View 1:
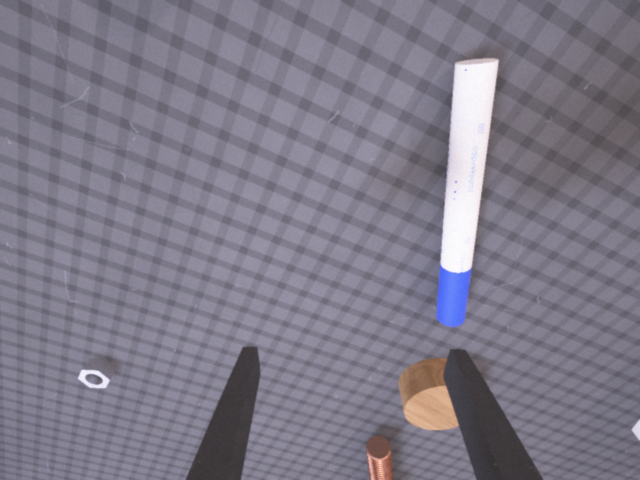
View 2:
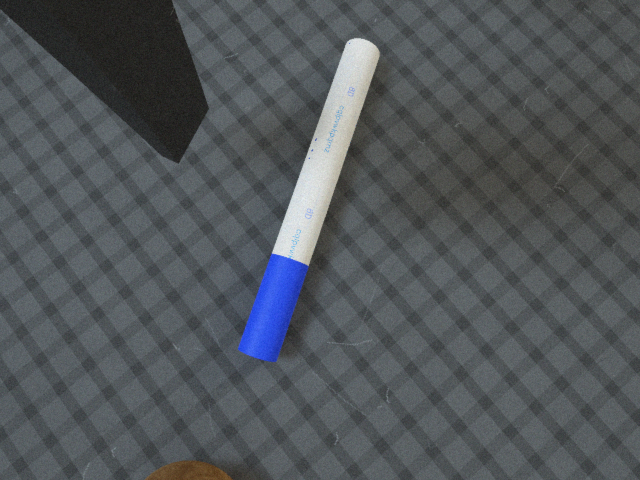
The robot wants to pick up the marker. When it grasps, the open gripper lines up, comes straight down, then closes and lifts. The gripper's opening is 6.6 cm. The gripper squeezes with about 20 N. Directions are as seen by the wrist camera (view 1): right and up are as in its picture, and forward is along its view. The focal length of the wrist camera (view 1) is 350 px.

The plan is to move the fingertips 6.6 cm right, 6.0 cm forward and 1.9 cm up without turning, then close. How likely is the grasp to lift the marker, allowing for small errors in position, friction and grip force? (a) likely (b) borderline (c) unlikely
c

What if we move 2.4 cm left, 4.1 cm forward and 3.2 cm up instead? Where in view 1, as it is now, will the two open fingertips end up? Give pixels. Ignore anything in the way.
[223, 260] and [364, 261]

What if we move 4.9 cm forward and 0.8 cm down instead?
[276, 340] and [410, 341]
